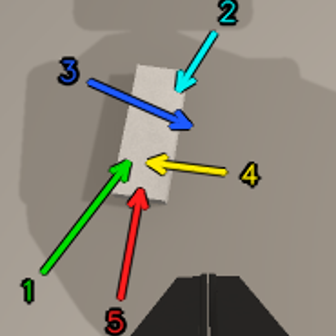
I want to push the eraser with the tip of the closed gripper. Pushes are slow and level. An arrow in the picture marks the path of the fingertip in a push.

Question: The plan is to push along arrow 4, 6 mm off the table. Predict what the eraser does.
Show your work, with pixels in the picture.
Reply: The push goes from (224, 172) to (149, 162).
In the picture, it goes mostly left.
The center of mass is at (151, 132).
The push's line passes below the center of mass.
Pushing left, below the center of mass, turns it clockwise.
Answer: It slides, and turns clockwise by about 25° (seen from above).
